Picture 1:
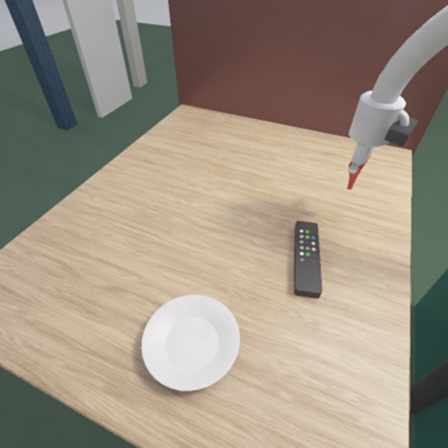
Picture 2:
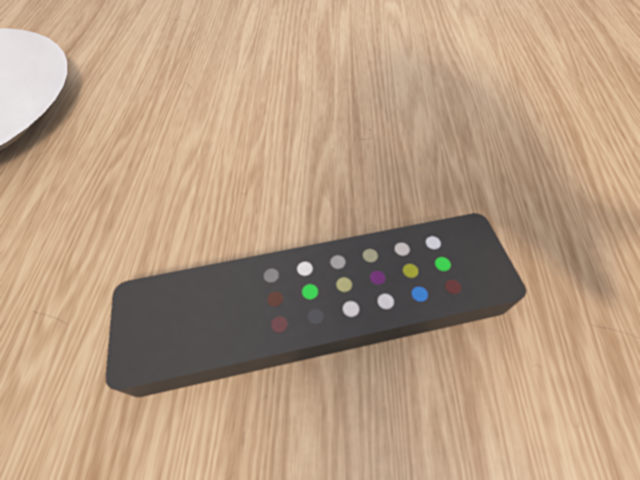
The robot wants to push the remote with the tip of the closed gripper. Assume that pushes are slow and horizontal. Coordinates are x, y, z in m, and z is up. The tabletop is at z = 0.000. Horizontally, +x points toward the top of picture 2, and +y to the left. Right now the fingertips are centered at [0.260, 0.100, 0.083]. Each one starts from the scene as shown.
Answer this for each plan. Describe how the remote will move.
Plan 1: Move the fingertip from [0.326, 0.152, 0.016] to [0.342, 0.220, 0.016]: It slides, and turns counterclockwise by about 15° (seen from above).
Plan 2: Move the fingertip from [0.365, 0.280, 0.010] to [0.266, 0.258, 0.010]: It slides, and turns counterclockwise by about 30° (seen from above).
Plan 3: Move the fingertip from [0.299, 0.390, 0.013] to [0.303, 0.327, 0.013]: It slides along with almost no turn.
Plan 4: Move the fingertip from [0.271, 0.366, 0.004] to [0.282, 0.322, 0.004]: It slides along with almost no turn.
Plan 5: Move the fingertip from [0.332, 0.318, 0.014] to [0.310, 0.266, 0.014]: It slides, and turns counterclockwise by about 10° (seen from above).
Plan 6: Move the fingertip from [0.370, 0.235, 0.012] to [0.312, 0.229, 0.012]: It slides, and turns clockwise by about 20° (seen from above).
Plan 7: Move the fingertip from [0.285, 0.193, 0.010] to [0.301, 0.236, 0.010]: It slides, and turns counterclockwise by about 10° (seen from above).
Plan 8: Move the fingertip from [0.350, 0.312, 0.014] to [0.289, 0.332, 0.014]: It slides, and turns counterclockwise by about 15° (seen from above).
